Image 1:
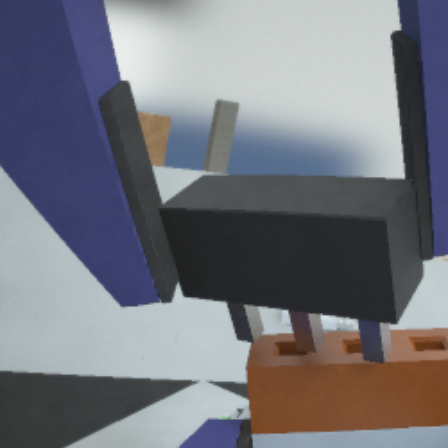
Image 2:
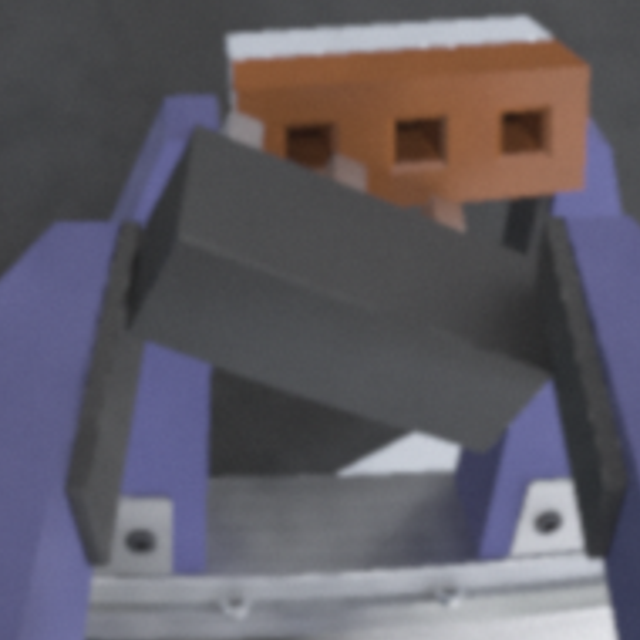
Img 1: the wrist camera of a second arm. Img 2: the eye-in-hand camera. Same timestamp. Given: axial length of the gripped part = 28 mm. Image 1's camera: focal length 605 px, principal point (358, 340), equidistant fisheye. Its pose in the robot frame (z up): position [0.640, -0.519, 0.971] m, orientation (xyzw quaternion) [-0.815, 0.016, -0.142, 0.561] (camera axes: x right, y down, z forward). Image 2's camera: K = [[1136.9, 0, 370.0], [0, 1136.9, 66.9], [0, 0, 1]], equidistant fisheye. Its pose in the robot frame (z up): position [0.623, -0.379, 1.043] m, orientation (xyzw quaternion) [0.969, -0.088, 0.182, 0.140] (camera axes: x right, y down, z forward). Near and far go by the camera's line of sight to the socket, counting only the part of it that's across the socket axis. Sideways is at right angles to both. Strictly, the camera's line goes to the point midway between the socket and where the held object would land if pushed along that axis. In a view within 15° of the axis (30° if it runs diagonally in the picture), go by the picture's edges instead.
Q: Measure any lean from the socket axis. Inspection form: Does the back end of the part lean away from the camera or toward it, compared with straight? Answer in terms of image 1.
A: The back end leans 15.5° toward the camera.
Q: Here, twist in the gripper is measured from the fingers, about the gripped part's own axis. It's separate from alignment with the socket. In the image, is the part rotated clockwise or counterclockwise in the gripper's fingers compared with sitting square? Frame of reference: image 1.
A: clockwise
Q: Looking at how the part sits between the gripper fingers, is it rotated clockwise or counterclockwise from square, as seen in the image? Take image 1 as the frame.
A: Clockwise
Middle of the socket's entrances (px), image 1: (361, 345)
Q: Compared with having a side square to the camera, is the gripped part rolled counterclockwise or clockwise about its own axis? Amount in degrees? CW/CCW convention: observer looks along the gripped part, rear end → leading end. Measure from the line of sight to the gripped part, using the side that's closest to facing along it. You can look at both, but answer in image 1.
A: Clockwise, 32.6°
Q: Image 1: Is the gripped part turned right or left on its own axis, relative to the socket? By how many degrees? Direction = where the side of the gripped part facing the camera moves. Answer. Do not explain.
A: Left, 27.6°
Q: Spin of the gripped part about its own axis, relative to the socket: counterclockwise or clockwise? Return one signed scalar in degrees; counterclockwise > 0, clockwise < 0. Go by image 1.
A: -27.6
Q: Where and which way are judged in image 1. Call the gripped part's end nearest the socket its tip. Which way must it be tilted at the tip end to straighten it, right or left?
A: left
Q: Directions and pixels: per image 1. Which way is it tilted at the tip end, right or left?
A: right
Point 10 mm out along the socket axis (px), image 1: (361, 290)
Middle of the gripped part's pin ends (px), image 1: (311, 344)
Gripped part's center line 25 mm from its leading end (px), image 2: (344, 335)
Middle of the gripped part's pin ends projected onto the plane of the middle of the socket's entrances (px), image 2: (340, 167)
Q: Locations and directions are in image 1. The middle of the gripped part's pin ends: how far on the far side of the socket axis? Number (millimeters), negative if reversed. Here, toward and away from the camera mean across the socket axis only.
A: -2
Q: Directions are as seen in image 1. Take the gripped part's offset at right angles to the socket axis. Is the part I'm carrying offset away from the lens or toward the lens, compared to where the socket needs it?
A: It's offset toward the lens.
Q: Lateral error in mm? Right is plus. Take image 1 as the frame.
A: -9 mm
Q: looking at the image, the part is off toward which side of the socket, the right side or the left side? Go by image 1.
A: the left side
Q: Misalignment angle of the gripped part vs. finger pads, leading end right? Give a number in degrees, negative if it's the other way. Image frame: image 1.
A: 0.0
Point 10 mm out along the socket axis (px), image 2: (439, 175)
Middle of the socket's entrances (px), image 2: (419, 142)
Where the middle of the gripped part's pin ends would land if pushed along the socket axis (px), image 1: (311, 352)
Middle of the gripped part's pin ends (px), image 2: (342, 171)
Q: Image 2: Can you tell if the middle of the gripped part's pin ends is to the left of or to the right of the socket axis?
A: Left
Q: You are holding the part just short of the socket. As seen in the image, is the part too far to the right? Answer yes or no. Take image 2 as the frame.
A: No
